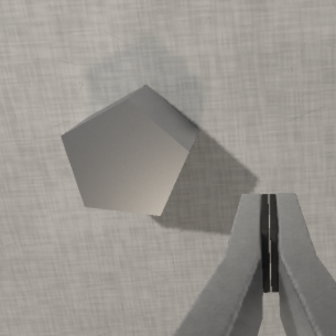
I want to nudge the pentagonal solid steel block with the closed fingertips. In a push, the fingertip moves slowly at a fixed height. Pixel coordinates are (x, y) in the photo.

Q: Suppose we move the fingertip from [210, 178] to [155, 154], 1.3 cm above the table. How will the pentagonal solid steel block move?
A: It slides along with almost no turn.
